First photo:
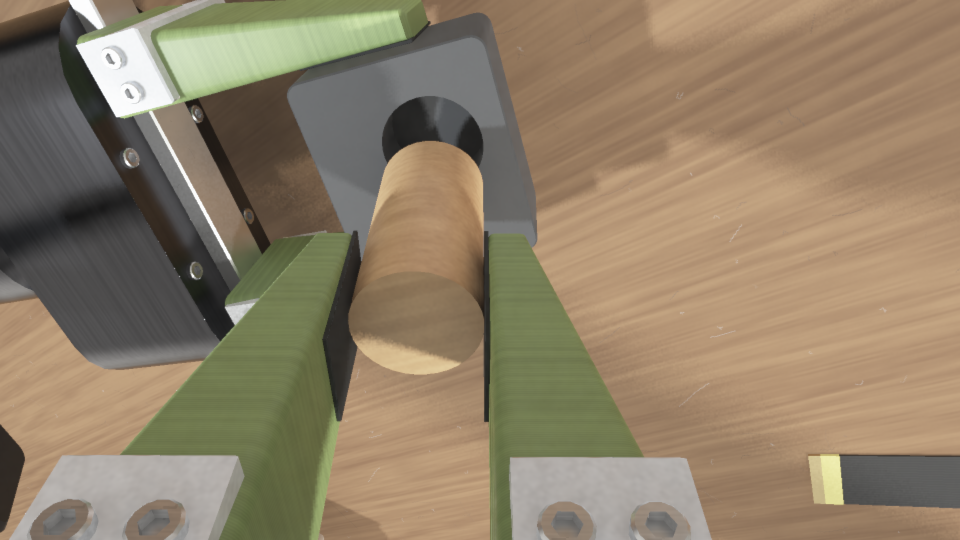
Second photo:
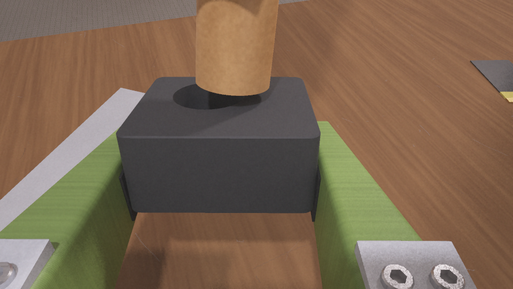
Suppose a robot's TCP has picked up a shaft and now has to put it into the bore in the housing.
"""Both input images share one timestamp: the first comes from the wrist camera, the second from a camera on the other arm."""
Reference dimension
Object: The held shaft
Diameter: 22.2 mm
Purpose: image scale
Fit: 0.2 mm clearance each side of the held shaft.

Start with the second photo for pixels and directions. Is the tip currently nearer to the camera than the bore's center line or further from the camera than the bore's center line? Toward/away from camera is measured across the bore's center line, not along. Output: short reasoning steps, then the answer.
The second photo: tip at (232, 82), bore at (209, 94)
The first photo: tip at (432, 187), bore at (432, 146)
Let g be the gap along the axis, d the offset away from the second photo's camera, and s the offset to the right in the second photo
s ≈ 7.3 mm
In the second photo it looks 3.2 mm out along the axis: 0.93 g + 0.37 d - 0.01 s = 3.2
In the first photo it looks 2.8 mm across the axis (right is positive): 0.76 d + 0.65 s = 2.8
Solving: g = 4.5 mm, d = -2.6 mm
So: nearer
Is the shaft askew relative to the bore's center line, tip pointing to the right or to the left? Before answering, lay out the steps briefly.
Tip at (232, 82)
20 mm back along its center line: (237, 12)
If it were straight, that would be at (230, 13)
The difference has a component of 6.7 px to the right
At about 3.64 px/mm, that's 6.7 / 3.64 = 1.8 mm
Its tail end leans asin(1.8 / 20) = 5° that way, so its tip points to the left
So: left
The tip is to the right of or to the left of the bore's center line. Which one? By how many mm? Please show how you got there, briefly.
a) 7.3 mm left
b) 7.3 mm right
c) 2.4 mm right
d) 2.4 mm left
Tip at (232, 82), bore at (209, 94)
Gap along the axis ≈ 4.6 mm
Pushed straight in, it lands at (233, 96)
Its miss has a component of 23.7 px to the right
Scale that way ≈ 3.24 px/mm
Offset = 23.7 / 3.24 = 7.3 mm
So: b
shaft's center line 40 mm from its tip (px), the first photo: (419, 301)
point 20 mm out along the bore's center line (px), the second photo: (205, 28)
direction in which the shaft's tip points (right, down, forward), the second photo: [-0.09, 0.89, 0.45]
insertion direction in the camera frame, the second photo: [0.00, 0.88, 0.48]
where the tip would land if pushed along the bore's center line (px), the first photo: (435, 178)
